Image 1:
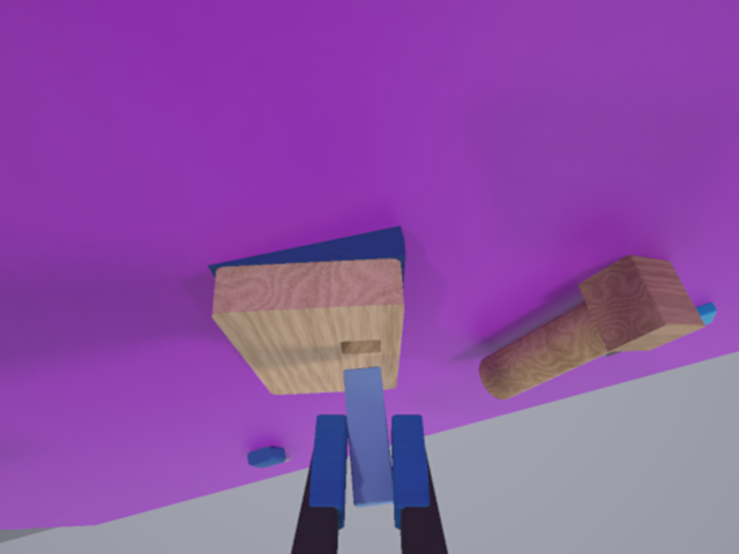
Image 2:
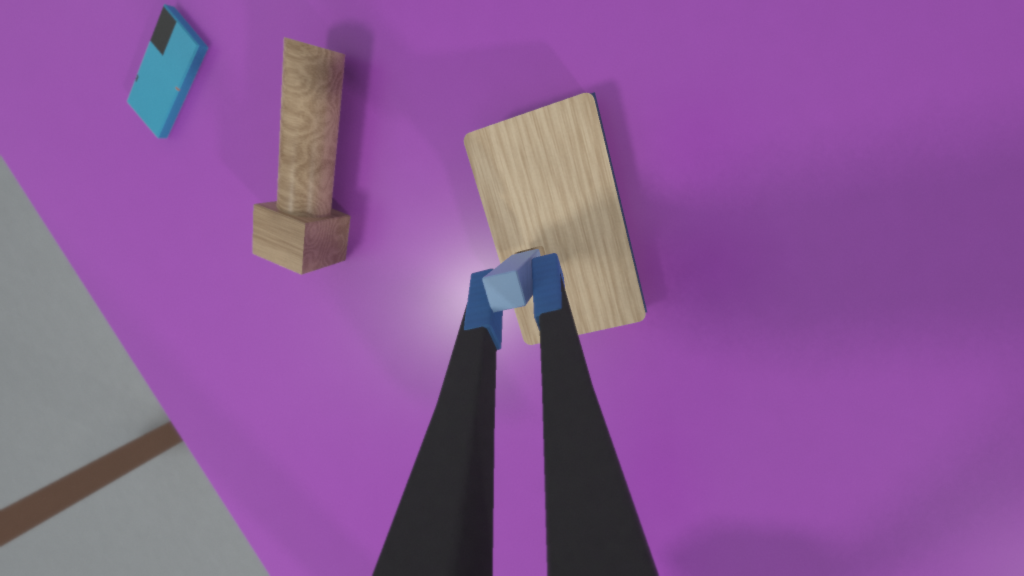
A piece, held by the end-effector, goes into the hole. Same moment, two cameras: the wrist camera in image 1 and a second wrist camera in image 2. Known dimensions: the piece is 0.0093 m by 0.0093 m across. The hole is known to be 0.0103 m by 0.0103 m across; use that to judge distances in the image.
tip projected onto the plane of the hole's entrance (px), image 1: [361, 348]
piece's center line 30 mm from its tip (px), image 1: [374, 501]

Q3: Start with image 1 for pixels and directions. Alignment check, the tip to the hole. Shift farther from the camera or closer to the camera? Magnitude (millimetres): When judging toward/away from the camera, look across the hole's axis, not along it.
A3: closer, 0.7 mm
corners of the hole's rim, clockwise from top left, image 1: [339, 341], [381, 339], [381, 352], [342, 354]
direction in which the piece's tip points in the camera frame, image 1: [-0.10, -0.89, 0.44]

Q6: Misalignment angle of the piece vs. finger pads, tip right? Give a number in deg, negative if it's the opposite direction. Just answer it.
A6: -6
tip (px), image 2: [528, 266]
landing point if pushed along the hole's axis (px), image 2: [531, 262]
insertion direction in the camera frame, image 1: [-0.04, -0.90, 0.44]
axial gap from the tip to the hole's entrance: 6.5 mm
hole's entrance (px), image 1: [361, 347]
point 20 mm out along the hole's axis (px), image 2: [522, 277]
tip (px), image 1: [362, 372]

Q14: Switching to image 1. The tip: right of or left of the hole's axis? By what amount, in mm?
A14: 0.0 mm
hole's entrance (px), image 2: [532, 264]
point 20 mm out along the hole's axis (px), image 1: [364, 426]
